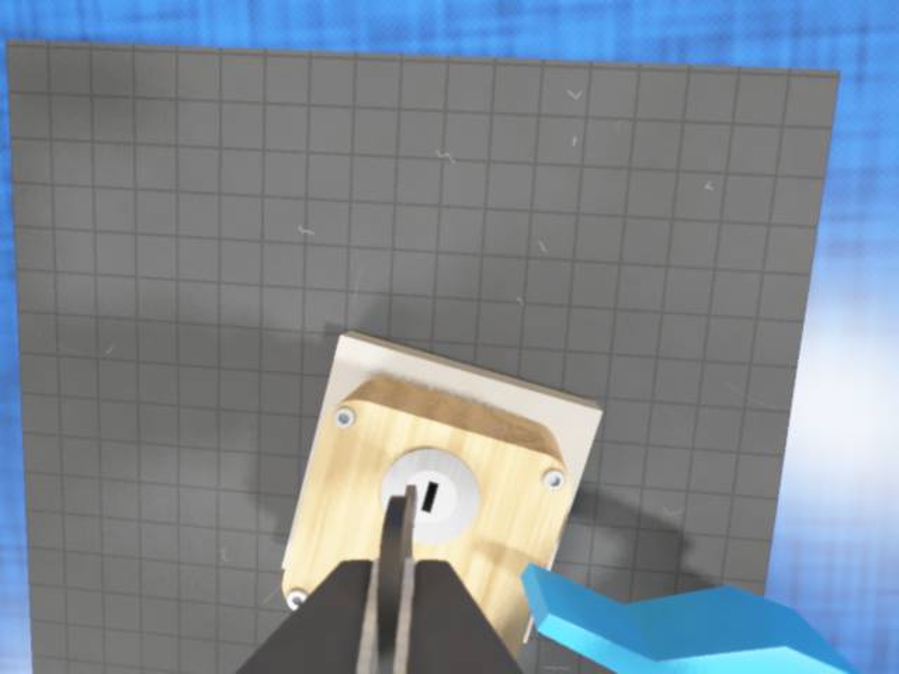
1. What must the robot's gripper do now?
Tilt the held key's rear end 4.4° left, pivoting on its tip. Turn it 15.7° clockwise, as seen from its rear end. Move the held key 4 mm right and 3 mm farther from the camera. Then guide it straight in.
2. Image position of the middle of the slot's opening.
(429, 497)
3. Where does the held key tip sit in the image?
(412, 495)
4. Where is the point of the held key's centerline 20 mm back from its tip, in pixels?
(405, 536)
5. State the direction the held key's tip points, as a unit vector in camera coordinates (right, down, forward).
[-0.01, -0.13, 0.99]
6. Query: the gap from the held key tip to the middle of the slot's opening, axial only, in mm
9
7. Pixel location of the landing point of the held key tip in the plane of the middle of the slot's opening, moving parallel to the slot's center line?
(418, 481)
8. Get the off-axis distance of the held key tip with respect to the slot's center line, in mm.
5
